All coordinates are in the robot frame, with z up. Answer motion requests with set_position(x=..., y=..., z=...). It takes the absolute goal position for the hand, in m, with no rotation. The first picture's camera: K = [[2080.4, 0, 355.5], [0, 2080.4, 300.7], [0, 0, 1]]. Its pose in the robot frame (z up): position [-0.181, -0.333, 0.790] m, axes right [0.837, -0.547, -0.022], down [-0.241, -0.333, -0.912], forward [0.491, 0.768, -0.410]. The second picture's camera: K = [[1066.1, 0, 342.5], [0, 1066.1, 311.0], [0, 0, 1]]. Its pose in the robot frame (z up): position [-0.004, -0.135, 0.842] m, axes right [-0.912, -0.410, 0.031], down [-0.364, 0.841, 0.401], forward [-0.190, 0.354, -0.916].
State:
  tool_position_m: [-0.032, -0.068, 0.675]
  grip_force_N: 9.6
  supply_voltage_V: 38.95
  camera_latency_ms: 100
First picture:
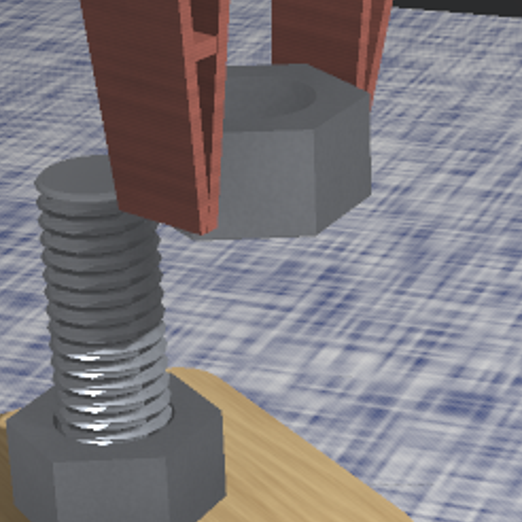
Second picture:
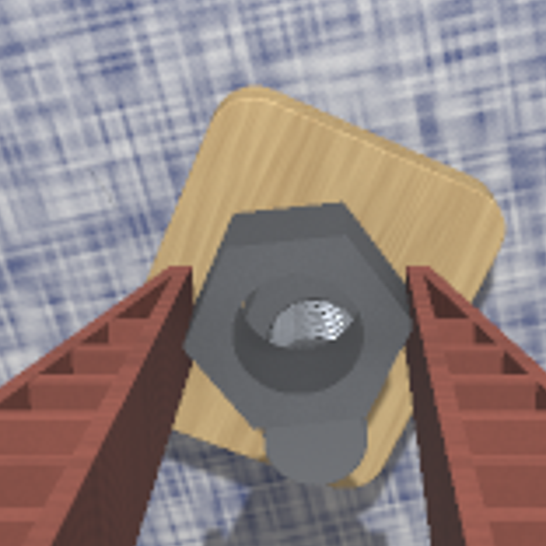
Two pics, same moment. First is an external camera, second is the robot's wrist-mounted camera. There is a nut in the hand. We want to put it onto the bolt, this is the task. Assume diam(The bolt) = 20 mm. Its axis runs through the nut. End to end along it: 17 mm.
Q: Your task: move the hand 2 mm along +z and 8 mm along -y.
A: set_position(x=-0.032, y=-0.076, z=0.677)
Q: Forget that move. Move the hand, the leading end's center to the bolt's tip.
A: set_position(x=-0.046, y=-0.042, z=0.675)
